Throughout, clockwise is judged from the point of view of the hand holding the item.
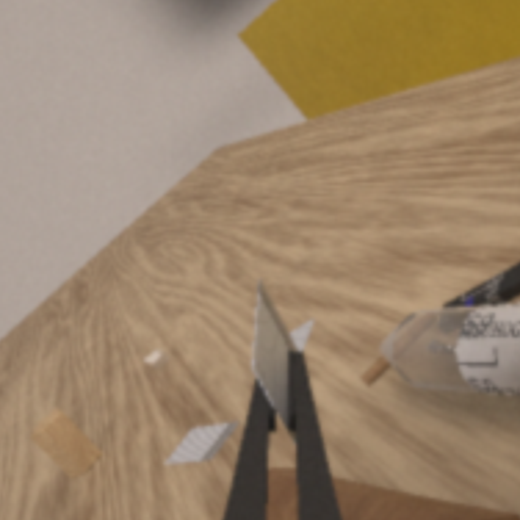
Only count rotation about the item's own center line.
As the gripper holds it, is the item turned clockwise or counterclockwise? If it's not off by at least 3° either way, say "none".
counterclockwise
